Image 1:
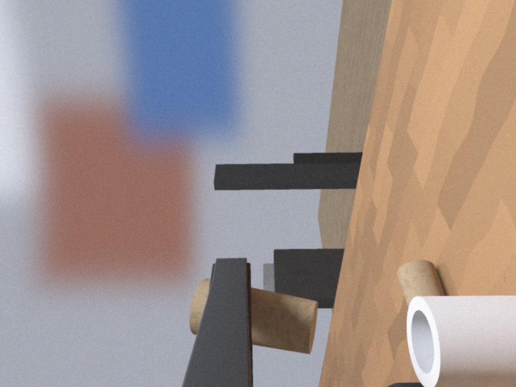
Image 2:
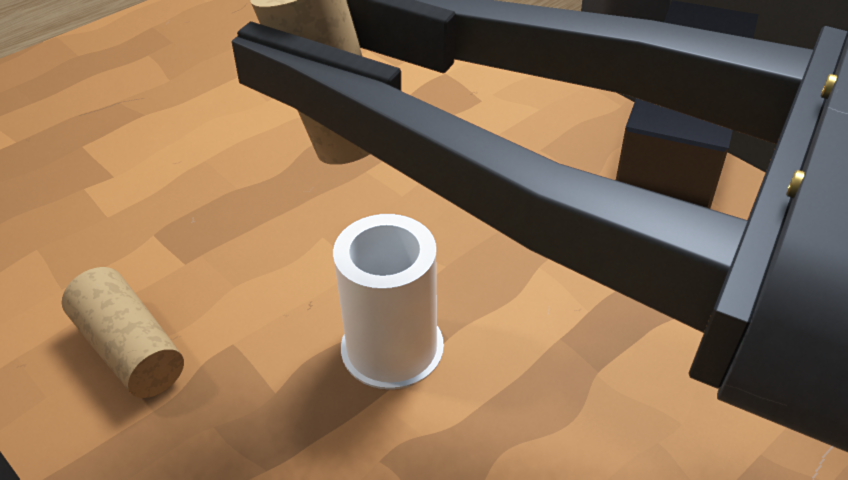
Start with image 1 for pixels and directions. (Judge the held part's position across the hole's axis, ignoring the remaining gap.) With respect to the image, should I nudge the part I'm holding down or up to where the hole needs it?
down
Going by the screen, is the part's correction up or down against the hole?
The correction is down on the screen.
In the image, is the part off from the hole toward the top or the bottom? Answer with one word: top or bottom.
top
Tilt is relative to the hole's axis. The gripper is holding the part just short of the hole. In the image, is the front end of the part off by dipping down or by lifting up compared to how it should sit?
down
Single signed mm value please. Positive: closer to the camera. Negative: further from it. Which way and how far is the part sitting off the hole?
-6
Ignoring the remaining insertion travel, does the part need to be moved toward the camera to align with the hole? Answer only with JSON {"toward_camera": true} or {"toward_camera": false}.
{"toward_camera": true}
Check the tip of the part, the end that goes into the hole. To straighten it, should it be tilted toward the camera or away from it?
Away from it
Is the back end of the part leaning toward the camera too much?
No
